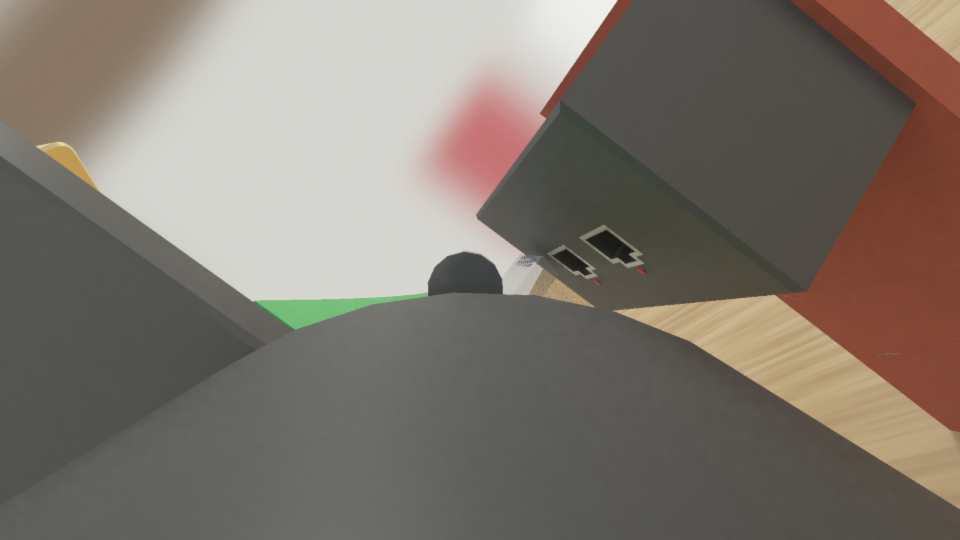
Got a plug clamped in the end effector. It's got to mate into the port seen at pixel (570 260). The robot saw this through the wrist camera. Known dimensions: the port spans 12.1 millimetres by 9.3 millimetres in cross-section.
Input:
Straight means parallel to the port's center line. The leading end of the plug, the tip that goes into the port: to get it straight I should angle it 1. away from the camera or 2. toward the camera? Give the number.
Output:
2
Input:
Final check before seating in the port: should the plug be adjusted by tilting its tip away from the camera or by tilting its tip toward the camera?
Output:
It should be adjusted by tilting its tip 4° toward the camera.
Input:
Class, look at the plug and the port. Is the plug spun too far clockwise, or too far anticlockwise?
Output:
clockwise
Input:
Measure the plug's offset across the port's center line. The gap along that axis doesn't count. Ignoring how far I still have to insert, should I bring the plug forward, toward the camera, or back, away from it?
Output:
I should bring it forward.
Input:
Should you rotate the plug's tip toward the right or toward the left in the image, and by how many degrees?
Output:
Toward the left, 3°
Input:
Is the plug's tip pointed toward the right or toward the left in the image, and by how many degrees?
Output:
Toward the right, 3°
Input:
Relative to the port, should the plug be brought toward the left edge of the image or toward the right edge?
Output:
It should be brought toward the right edge.
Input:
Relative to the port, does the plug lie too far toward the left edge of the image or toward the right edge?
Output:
It lies too far toward the left edge.
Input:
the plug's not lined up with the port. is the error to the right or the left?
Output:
to the left
